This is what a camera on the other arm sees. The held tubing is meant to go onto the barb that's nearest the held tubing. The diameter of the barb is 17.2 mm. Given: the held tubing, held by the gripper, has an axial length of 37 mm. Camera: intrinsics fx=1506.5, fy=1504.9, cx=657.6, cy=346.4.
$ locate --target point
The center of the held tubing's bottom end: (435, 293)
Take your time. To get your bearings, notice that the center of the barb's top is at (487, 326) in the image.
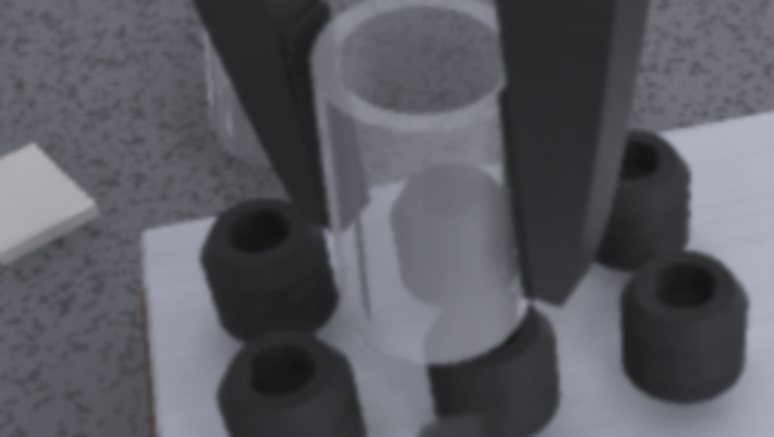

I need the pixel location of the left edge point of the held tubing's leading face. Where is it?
(341, 302)
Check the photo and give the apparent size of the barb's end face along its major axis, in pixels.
106
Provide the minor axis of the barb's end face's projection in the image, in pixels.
76
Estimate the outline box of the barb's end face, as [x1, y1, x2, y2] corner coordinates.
[434, 289, 540, 365]
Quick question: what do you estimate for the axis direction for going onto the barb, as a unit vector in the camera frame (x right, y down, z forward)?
[0.00, 0.67, 0.74]
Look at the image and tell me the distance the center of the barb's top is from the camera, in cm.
19.2 cm
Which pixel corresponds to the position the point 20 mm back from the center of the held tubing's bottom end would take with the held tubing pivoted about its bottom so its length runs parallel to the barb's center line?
(415, 169)
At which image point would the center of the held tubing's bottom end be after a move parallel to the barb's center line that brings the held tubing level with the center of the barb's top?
(442, 337)
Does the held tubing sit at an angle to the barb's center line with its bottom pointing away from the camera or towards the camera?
away
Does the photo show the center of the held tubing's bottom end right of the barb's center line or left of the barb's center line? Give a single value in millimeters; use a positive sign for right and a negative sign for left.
-6
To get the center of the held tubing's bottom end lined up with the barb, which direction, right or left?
right
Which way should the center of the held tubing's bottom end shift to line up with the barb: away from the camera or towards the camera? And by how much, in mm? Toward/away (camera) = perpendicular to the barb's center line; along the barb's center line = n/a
1 mm away
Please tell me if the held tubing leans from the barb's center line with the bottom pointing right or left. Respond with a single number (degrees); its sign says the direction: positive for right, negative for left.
-4
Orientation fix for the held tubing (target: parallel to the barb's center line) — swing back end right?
no
